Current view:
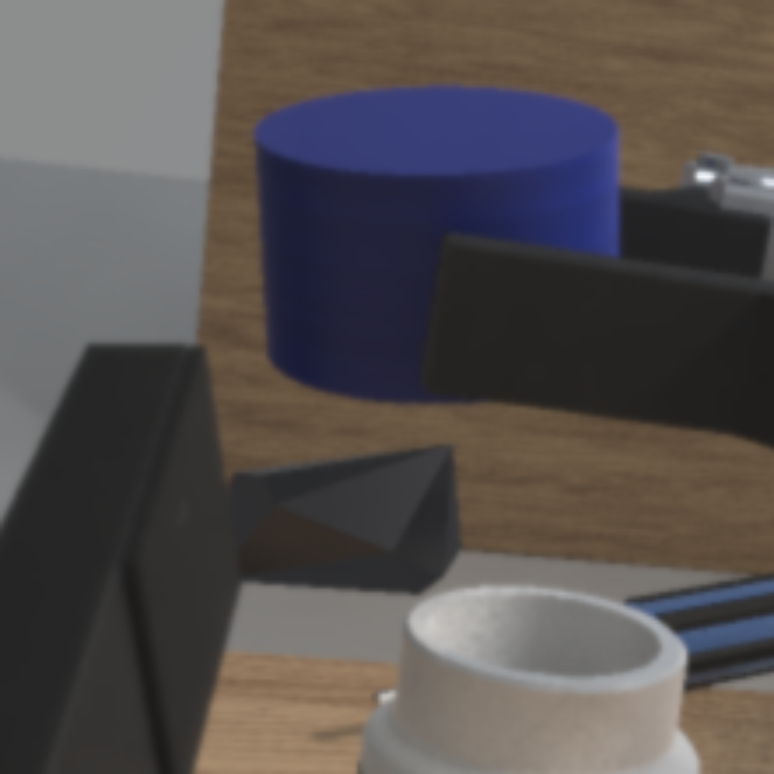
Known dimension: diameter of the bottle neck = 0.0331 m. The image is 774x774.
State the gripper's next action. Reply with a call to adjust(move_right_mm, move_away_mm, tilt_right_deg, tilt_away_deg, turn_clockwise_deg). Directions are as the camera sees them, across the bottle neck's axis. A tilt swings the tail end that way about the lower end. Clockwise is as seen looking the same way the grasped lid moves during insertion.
adjust(15.2, 3.4, 7, 5, 0)
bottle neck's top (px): (546, 633)
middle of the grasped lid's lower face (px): (443, 346)
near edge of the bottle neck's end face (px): (543, 682)
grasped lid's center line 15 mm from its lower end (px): (439, 215)
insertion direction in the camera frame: [-0.14, 0.95, 0.29]
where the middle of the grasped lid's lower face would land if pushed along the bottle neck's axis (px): (412, 628)
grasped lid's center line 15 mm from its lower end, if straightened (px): (457, 214)
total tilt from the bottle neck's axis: 9°
